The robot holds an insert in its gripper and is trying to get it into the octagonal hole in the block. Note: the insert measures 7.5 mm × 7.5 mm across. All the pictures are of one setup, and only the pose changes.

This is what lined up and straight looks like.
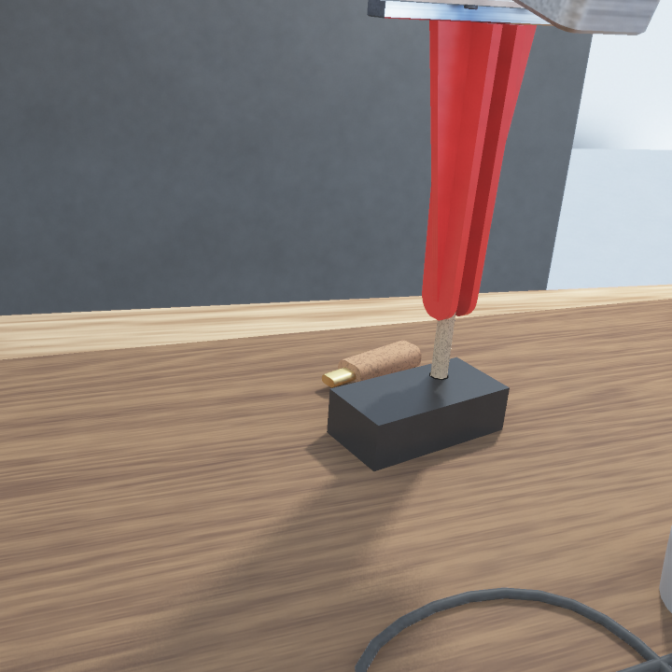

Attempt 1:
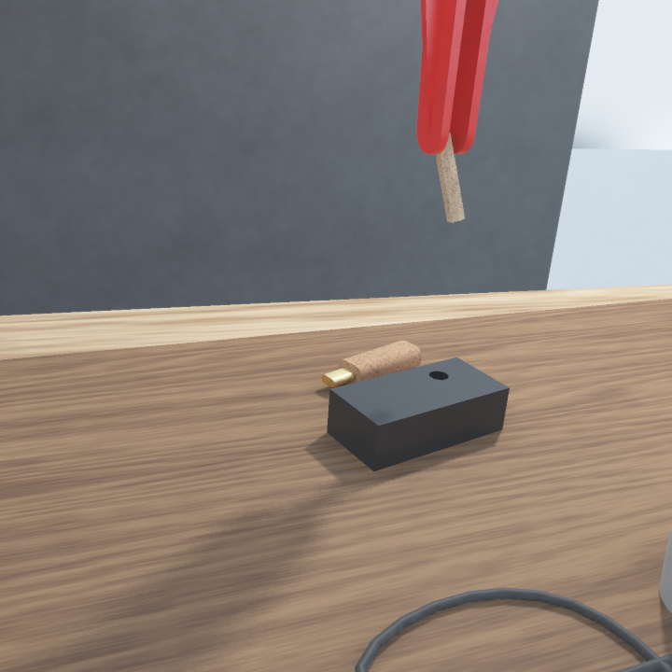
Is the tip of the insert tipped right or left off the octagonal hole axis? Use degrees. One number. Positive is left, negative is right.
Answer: -16.4

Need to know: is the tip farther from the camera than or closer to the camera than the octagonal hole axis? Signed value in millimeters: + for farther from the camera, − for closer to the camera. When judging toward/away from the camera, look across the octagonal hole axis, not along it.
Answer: 10
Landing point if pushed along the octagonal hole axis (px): (437, 365)

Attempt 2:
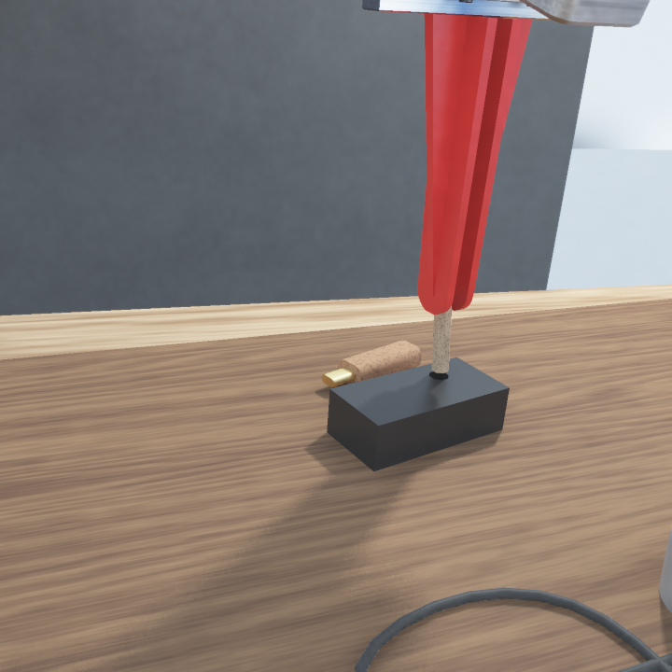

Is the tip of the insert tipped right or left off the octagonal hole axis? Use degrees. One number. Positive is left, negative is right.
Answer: -4.2

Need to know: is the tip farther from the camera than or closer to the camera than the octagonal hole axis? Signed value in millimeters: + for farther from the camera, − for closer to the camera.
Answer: 1
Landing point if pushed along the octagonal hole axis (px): (439, 374)

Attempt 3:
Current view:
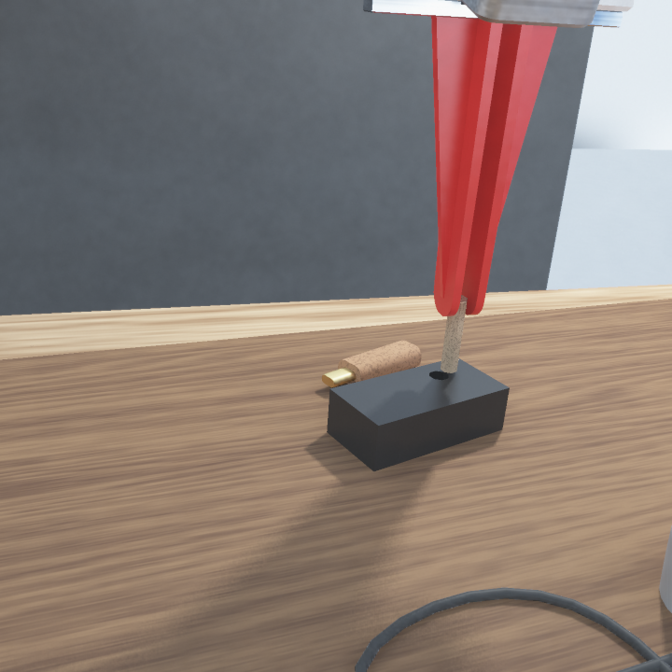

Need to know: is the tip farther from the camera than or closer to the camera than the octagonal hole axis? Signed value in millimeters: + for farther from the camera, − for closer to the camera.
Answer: 5
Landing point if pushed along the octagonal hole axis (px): (448, 371)

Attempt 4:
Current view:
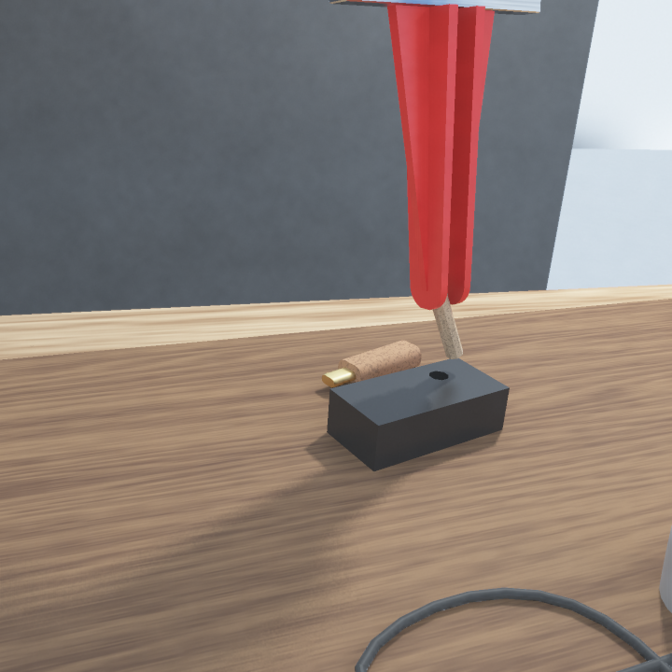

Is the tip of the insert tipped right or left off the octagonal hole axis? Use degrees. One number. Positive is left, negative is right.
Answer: -17.5

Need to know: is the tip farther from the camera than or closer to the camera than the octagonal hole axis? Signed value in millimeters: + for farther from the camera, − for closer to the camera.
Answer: 8
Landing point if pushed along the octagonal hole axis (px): (452, 369)

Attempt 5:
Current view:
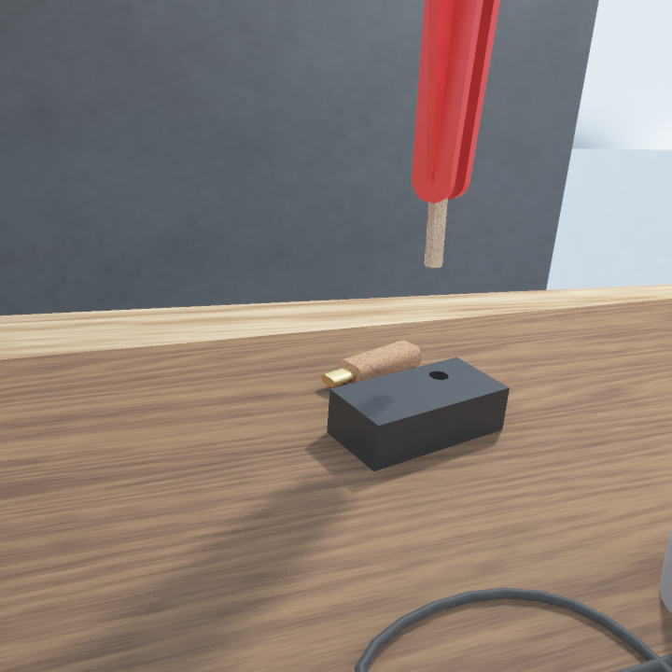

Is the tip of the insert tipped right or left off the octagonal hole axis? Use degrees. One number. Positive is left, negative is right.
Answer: -2.5

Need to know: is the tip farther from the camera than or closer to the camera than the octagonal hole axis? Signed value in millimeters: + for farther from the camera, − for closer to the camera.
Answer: 7
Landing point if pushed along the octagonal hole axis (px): (421, 366)

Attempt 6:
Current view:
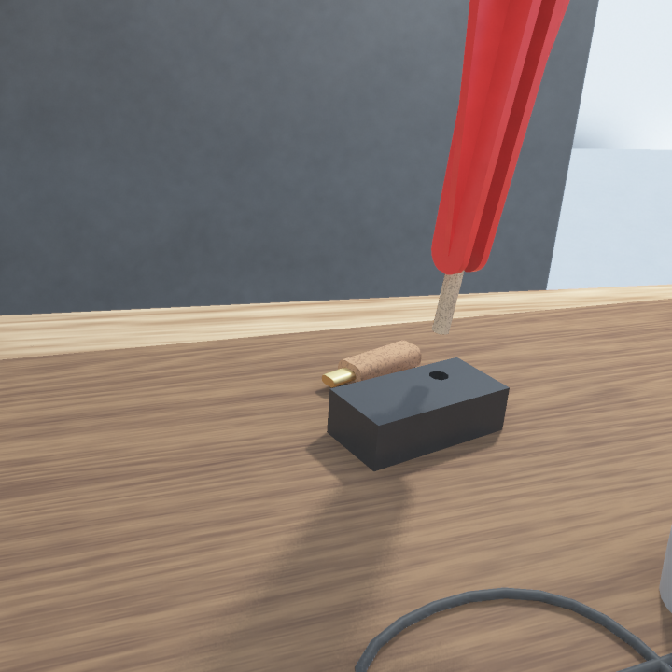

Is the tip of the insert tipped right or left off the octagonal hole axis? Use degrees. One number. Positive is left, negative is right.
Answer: 5.7

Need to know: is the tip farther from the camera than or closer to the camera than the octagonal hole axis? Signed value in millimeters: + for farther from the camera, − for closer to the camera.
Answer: -1
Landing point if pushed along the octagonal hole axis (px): (434, 375)

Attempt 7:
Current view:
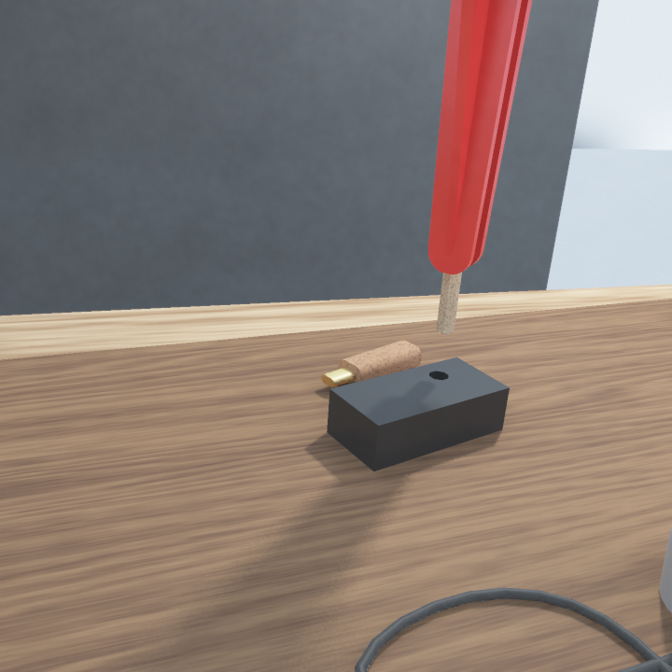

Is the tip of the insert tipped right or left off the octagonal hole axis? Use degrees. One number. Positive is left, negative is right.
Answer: 0.0

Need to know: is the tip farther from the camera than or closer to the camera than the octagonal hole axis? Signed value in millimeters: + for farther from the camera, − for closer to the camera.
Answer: 3
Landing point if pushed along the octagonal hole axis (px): (439, 372)
